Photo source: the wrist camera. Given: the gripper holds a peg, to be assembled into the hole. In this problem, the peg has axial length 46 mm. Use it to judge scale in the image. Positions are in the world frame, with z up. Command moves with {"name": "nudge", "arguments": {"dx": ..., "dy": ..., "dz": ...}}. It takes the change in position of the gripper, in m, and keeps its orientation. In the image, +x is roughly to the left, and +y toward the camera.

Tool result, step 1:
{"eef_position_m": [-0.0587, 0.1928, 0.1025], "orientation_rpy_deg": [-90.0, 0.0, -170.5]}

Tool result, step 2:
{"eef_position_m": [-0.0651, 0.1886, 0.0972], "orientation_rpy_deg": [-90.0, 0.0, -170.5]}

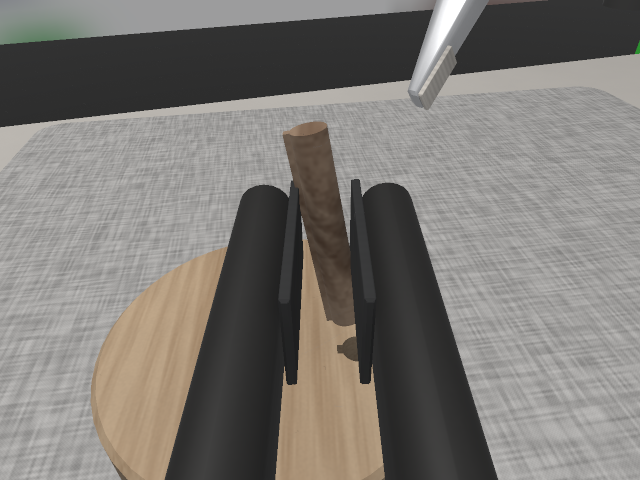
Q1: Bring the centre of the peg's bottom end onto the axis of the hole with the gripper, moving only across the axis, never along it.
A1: {"name": "nudge", "arguments": {"dx": -0.0031, "dy": 0.0022, "dz": 0.0000}}
